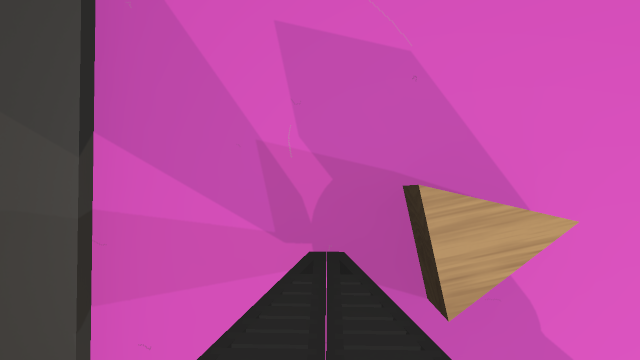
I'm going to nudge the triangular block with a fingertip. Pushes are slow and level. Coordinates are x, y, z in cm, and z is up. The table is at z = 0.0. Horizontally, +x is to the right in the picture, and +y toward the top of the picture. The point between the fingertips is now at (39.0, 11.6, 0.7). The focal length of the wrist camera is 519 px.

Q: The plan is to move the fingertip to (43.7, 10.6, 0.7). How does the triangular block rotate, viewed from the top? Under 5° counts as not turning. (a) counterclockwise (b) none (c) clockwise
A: a
